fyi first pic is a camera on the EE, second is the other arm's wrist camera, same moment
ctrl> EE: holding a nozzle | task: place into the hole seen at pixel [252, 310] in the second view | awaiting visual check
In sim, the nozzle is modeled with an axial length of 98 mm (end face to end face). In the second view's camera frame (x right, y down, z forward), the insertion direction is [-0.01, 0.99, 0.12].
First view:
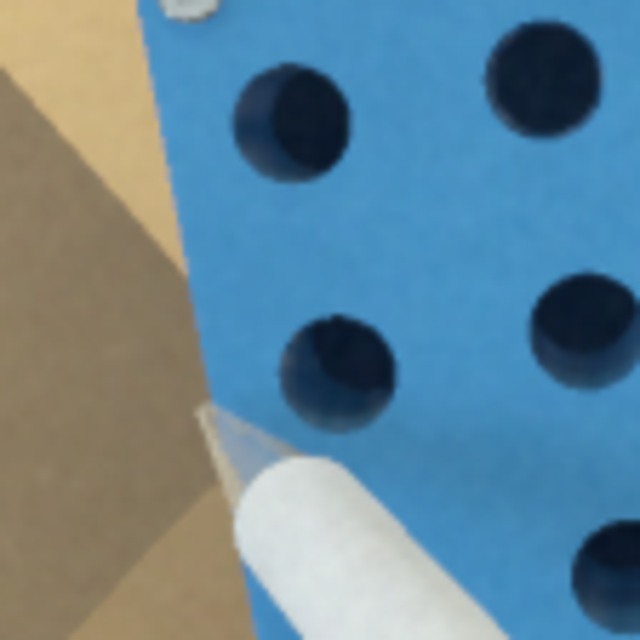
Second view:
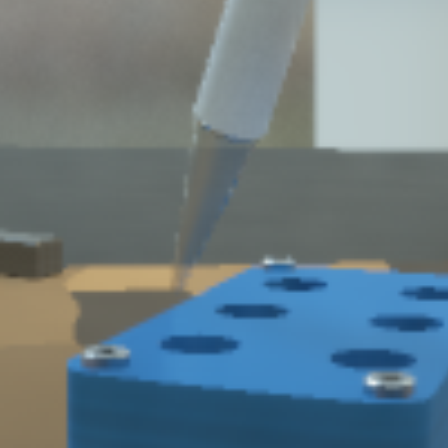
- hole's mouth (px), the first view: [337, 374]
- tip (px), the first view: [207, 412]
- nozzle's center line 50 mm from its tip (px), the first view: [371, 603]
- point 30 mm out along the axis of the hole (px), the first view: [301, 422]
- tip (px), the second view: [175, 289]
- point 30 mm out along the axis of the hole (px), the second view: [255, 124]
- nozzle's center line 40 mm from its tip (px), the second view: [246, 68]
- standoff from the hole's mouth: 3 mm
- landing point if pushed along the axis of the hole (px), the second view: [175, 306]
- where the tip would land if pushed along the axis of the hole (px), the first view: [212, 407]

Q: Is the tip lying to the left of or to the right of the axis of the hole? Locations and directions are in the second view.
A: left

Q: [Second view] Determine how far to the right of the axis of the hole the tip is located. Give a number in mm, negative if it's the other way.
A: -13

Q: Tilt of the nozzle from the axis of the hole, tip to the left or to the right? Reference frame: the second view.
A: left

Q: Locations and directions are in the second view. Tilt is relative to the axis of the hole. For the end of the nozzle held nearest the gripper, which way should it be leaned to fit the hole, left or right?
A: left

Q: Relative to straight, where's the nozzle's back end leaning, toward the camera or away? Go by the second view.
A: It's leaning toward the camera.

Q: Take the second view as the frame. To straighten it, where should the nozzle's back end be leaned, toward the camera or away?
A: It should be leaned away from the camera.

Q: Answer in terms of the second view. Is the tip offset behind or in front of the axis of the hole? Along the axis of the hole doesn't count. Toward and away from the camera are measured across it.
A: behind

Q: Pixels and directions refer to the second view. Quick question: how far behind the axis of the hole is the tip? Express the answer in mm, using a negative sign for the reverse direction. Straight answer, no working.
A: 3
